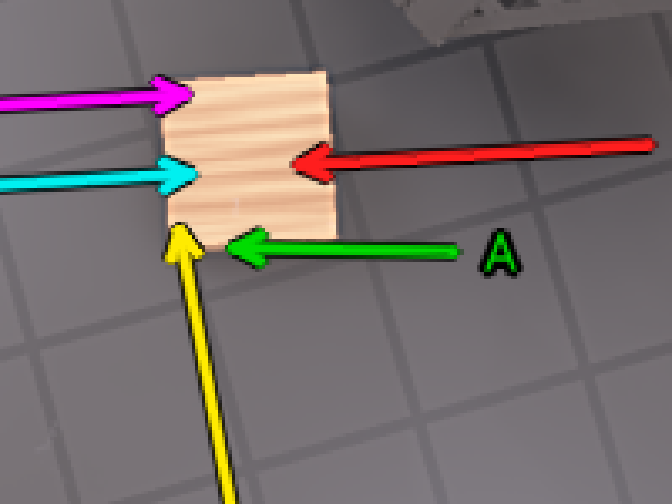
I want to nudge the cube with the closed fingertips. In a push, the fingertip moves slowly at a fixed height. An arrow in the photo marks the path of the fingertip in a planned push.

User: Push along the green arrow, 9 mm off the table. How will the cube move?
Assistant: It slides, and turns clockwise by about 35° (seen from above).
